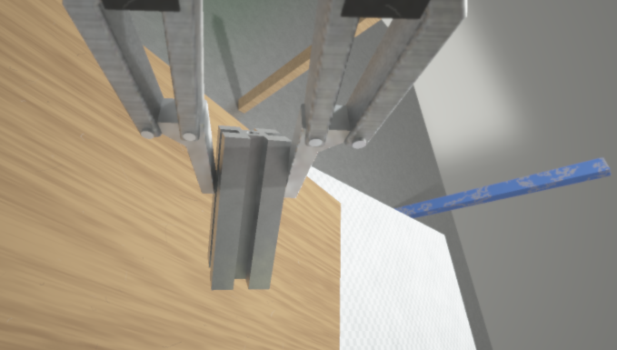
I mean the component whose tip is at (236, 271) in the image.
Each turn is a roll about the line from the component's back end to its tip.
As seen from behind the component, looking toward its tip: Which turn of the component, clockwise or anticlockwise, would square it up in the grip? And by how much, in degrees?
11.5° clockwise
